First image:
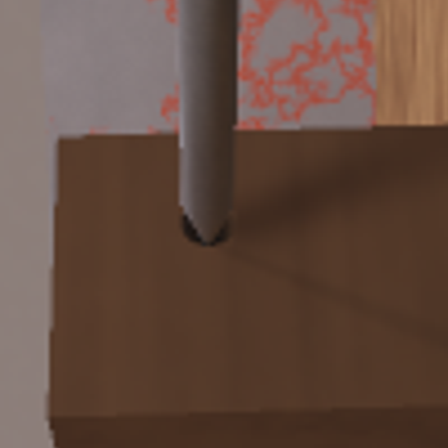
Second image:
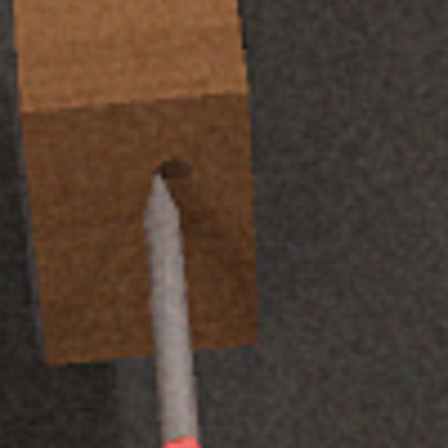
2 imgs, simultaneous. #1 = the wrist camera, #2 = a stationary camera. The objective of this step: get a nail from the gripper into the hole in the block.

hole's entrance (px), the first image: (208, 222)
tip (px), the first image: (208, 242)
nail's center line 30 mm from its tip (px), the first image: (207, 54)
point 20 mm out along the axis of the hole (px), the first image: (203, 102)
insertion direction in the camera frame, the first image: [0.01, 0.53, 0.85]
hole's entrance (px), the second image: (174, 172)
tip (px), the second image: (157, 174)
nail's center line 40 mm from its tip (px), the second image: (177, 400)
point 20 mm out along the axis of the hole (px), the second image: (185, 279)
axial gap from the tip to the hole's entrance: 0.2 mm
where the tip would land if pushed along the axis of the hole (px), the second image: (157, 174)
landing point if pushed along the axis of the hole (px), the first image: (208, 242)

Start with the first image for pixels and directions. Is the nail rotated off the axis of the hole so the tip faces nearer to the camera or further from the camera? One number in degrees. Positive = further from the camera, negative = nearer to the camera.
1

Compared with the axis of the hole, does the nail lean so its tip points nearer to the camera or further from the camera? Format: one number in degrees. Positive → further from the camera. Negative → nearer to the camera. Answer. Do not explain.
1

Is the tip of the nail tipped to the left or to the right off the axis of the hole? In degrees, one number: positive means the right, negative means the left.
-1

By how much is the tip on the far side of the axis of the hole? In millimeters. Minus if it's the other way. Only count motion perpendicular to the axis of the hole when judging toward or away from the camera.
-2.4

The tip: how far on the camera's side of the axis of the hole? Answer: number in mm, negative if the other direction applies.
2.4
